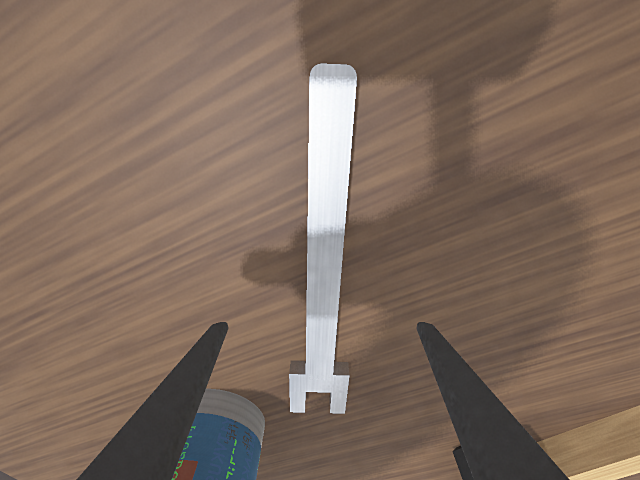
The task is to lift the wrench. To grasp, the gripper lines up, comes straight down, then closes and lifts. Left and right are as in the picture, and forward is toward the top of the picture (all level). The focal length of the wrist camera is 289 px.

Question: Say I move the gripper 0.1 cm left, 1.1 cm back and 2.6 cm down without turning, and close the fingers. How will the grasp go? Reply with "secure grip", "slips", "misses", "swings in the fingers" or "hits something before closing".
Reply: secure grip

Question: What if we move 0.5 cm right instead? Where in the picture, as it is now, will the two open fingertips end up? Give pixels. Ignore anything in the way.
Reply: (240, 326) and (429, 326)
